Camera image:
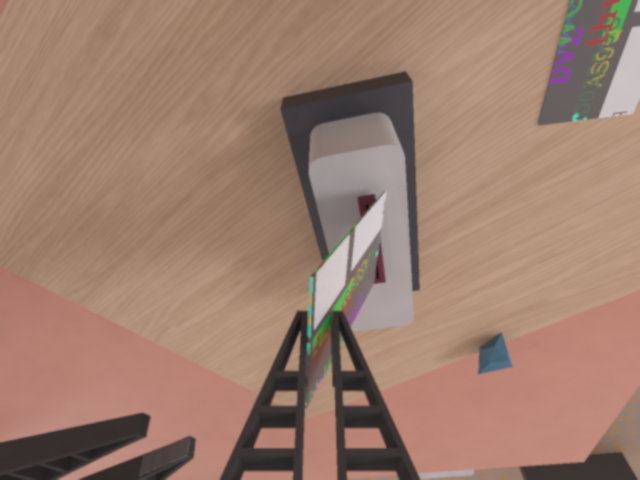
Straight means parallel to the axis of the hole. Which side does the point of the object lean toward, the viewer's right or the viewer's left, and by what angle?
The viewer's right, 19°
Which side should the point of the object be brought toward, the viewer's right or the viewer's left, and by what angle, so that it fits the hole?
The viewer's left, 19°
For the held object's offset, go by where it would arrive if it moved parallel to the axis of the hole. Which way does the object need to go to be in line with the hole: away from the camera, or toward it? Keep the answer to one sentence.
It needs to go away from the camera.
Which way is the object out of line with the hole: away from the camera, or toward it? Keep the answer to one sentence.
It is out of line toward the camera.
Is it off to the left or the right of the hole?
right
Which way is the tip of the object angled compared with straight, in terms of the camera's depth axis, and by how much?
Away from the camera, 19°
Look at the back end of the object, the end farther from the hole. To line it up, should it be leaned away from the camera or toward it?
Away
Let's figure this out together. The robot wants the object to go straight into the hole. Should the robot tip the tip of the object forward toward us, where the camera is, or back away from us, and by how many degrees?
Forward toward us, 19 degrees.
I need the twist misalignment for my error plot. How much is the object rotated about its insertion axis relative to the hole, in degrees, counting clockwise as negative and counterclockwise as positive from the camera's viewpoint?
-12°
